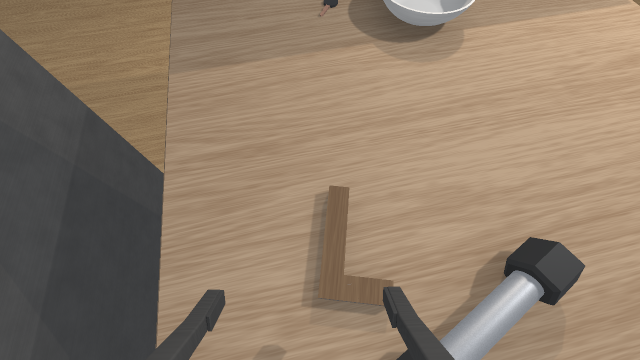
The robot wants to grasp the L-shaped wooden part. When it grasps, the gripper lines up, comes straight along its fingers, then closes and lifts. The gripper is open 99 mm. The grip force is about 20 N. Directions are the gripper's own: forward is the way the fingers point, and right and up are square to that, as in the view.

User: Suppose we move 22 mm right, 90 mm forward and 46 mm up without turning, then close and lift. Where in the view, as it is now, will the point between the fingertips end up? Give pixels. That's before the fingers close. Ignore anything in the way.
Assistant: (331, 187)

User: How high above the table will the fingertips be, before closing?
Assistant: 32 mm

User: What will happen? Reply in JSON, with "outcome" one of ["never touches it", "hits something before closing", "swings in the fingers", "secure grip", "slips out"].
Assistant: {"outcome": "never touches it"}
